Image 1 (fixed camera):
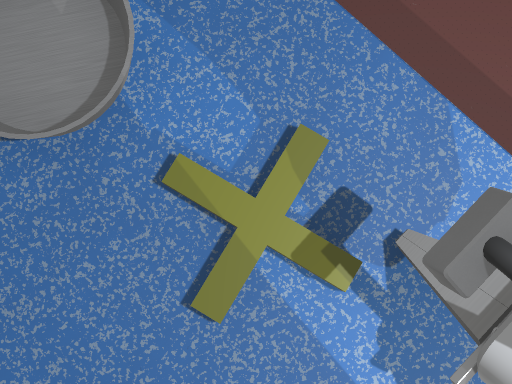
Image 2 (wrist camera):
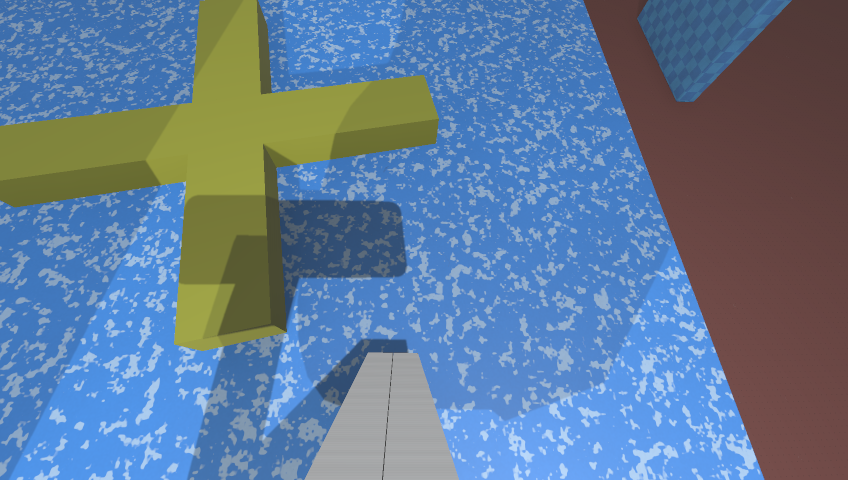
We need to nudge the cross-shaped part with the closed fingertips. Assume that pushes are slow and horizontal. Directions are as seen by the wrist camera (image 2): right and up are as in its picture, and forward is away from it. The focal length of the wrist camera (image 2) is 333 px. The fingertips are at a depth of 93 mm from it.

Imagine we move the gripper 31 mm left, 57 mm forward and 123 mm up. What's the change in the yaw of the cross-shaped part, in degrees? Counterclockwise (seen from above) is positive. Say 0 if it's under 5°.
40

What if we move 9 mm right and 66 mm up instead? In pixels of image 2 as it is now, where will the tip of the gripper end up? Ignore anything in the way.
(426, 125)
